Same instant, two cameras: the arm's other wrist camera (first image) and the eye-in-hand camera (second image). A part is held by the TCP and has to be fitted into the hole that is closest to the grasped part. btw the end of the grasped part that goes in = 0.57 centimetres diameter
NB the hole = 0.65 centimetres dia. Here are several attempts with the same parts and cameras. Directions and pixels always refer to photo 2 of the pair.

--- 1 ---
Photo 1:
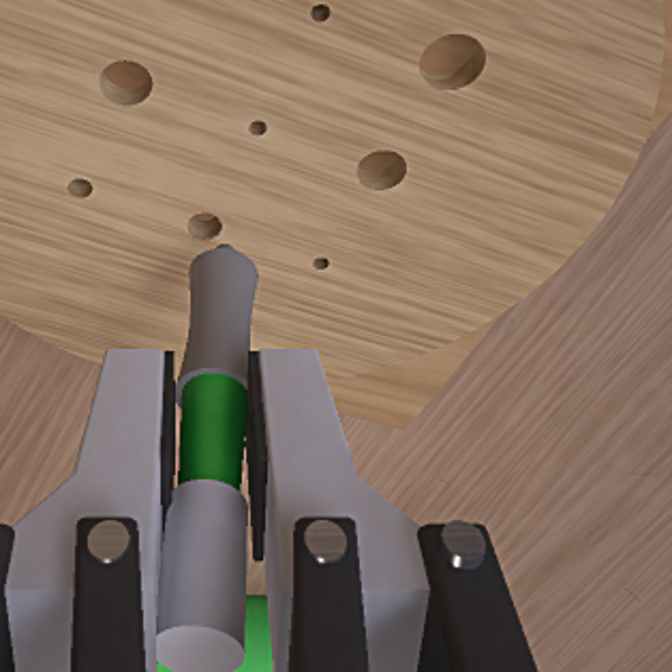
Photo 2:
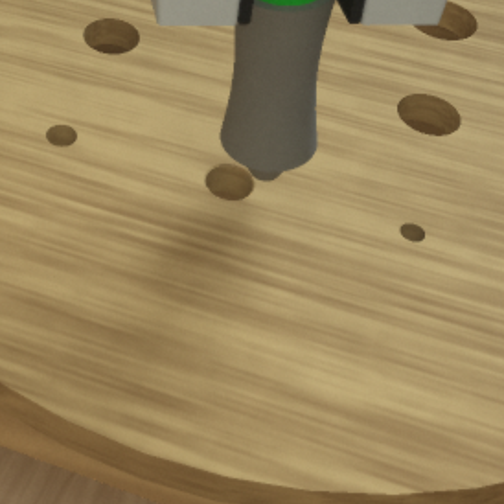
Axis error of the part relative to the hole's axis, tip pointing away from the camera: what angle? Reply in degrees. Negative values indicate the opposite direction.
0
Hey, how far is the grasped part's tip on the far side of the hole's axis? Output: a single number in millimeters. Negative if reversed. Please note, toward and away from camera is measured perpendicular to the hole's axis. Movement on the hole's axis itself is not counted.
-0.7
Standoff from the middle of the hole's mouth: 4.2 mm

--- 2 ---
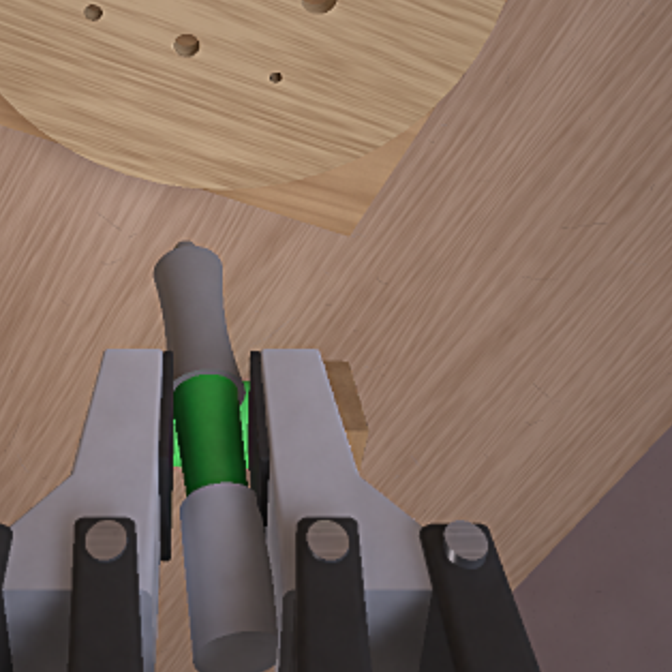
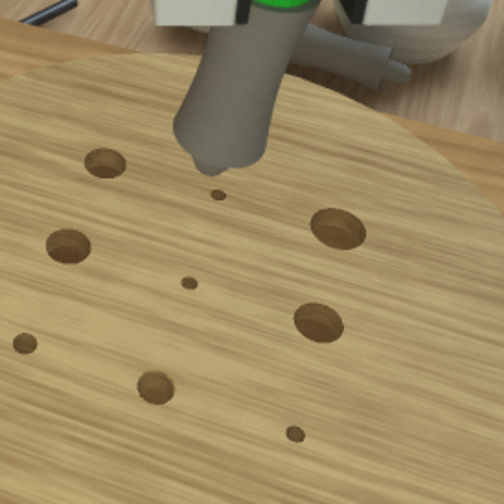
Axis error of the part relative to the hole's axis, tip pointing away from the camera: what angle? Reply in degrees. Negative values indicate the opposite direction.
-2
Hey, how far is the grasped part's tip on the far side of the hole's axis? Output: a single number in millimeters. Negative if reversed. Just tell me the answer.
-6.6
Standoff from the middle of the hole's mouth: 63.0 mm

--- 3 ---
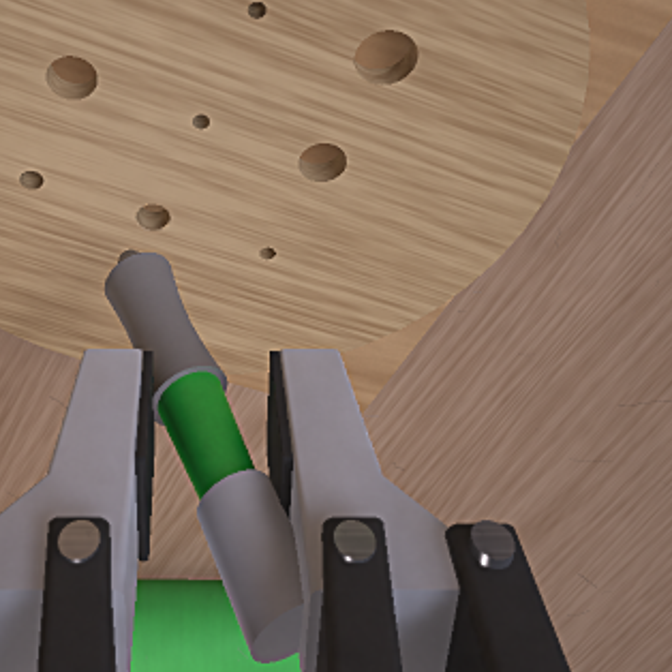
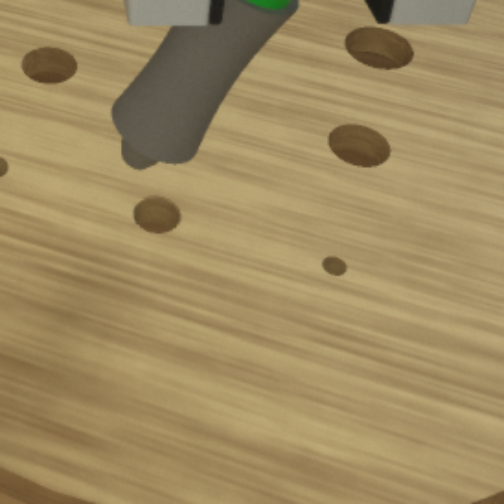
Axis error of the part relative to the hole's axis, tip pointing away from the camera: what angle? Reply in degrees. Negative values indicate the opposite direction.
-5
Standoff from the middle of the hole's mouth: 10.8 mm
